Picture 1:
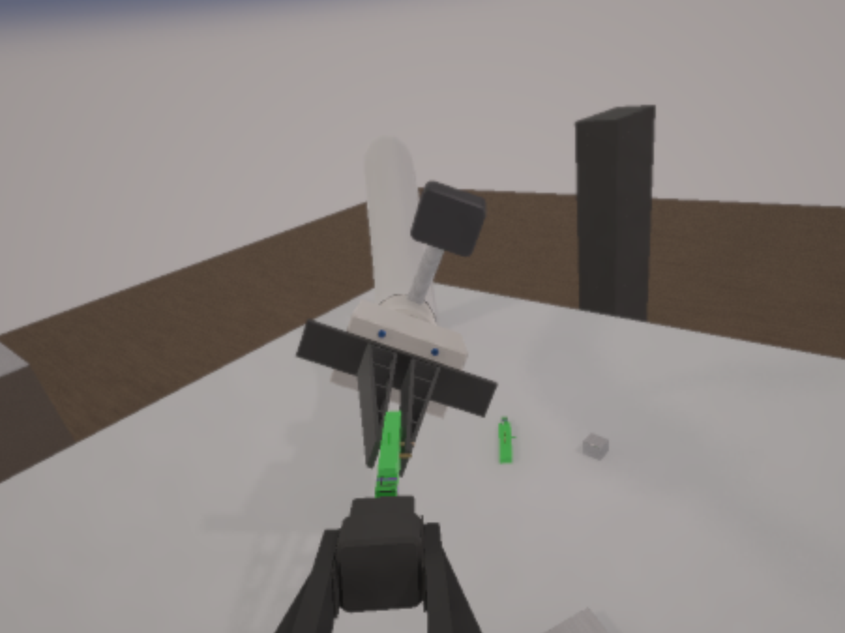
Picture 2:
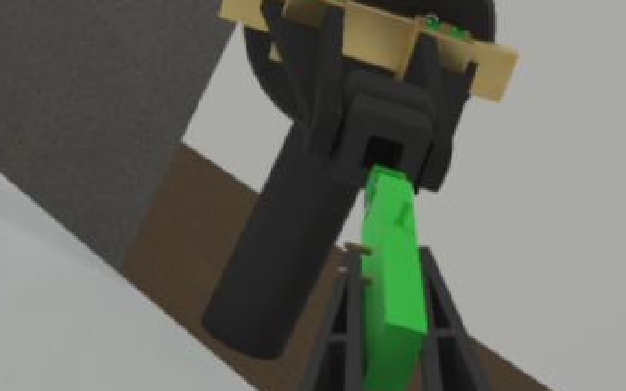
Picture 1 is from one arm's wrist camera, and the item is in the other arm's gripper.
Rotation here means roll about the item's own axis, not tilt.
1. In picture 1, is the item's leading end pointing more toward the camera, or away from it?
Toward

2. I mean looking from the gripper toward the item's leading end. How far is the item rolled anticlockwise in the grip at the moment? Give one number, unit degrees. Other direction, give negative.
-21

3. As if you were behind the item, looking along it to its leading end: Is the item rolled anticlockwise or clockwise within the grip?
Clockwise

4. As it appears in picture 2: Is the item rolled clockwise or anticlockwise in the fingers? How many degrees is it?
Clockwise, 21 deg
